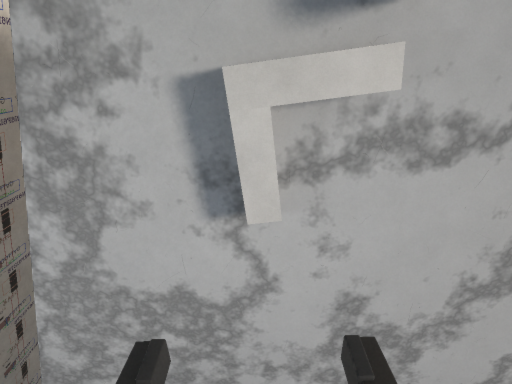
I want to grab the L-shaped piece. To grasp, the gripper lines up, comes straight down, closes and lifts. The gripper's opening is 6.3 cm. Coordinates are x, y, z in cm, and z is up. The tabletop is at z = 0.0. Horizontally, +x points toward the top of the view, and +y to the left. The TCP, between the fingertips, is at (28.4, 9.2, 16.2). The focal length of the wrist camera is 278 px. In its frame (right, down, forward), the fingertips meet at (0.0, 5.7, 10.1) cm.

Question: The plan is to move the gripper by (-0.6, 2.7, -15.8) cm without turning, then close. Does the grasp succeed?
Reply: No.

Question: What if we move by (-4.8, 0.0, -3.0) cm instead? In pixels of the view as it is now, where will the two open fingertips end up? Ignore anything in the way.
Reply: (196, 357) and (314, 355)

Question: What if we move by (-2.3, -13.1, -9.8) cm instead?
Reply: (393, 242) and (482, 240)

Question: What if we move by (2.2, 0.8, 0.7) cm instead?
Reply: (127, 323) and (331, 318)

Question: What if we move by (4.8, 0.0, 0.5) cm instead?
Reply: (140, 250) and (370, 245)

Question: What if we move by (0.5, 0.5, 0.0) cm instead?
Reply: (153, 340) and (330, 337)

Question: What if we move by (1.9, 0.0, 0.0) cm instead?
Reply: (161, 312) and (349, 308)

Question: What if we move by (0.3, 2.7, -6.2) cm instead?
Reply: (150, 243) and (262, 240)
